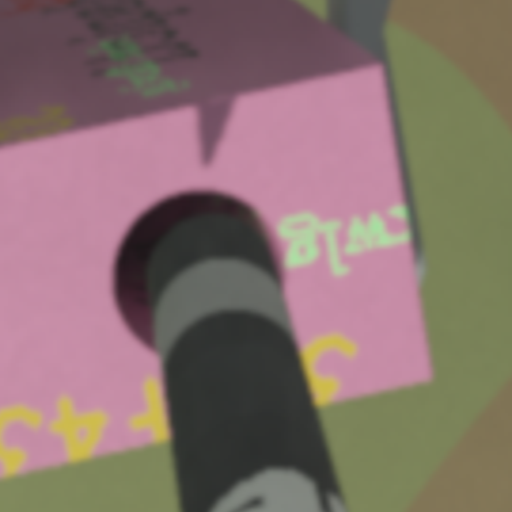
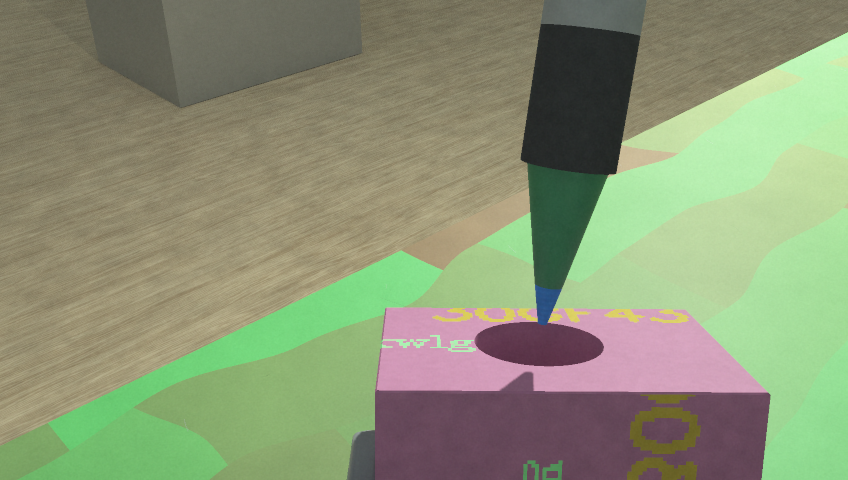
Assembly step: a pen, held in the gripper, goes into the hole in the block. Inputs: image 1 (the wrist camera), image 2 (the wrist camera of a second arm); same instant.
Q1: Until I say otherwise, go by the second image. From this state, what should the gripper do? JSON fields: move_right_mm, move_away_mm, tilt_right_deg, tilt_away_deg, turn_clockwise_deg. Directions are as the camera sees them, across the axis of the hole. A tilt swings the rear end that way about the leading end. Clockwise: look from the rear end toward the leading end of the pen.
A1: {"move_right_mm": -0.3, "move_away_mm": 4.1, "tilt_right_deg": -6, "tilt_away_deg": -2, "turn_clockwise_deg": 0}
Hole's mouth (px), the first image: [198, 277]
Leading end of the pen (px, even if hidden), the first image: [201, 223]
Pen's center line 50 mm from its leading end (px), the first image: [255, 478]
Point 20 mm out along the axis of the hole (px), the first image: [255, 354]
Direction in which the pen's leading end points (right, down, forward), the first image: [-0.03, -0.34, 0.94]
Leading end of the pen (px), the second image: [542, 323]
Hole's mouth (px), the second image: [538, 342]
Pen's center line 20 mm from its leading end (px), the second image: [582, 76]
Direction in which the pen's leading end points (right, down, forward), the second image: [-0.12, 0.97, 0.22]
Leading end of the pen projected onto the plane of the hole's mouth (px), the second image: [540, 359]
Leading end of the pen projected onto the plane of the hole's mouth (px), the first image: [193, 213]
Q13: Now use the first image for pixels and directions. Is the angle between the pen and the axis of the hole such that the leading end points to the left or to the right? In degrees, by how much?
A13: Right, 6.4°
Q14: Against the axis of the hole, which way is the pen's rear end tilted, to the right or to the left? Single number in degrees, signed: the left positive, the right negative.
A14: +6.4
